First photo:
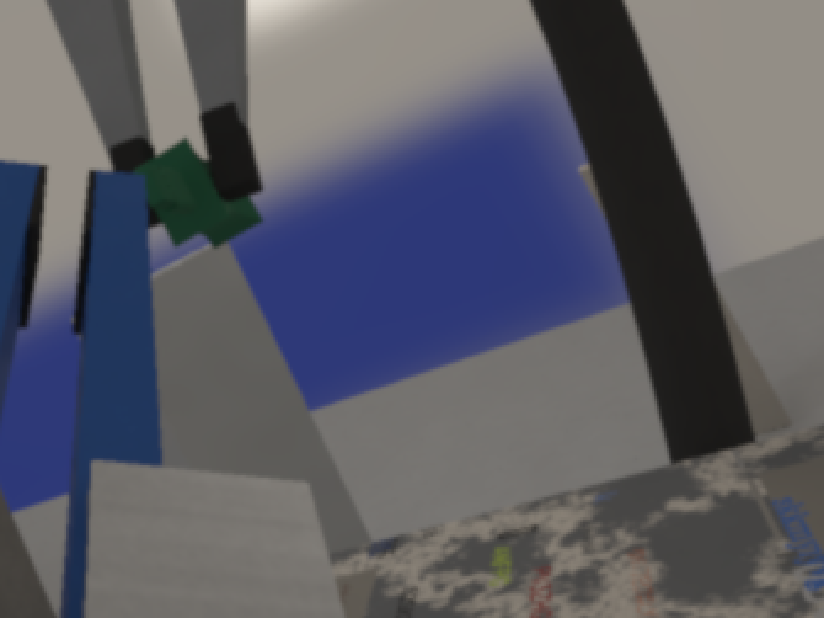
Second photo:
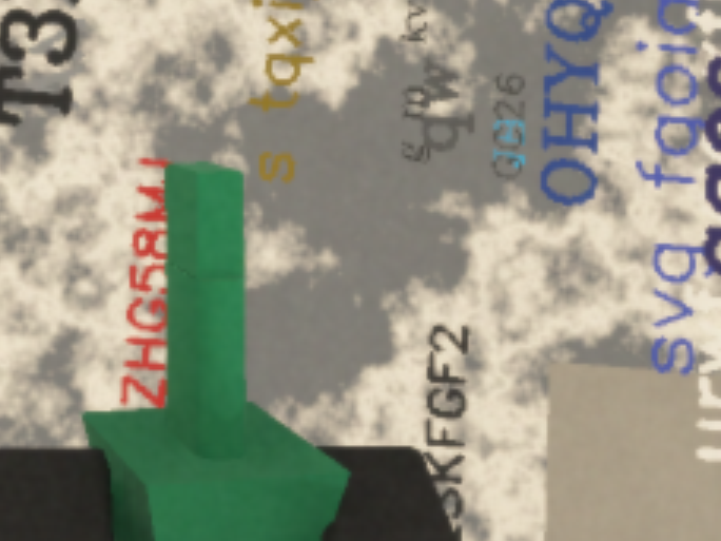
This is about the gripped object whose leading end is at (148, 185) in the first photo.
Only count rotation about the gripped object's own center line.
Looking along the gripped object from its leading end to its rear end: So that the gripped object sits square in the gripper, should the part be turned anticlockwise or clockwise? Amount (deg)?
clockwise, 13°

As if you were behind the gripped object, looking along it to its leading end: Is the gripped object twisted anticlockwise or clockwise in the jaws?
clockwise
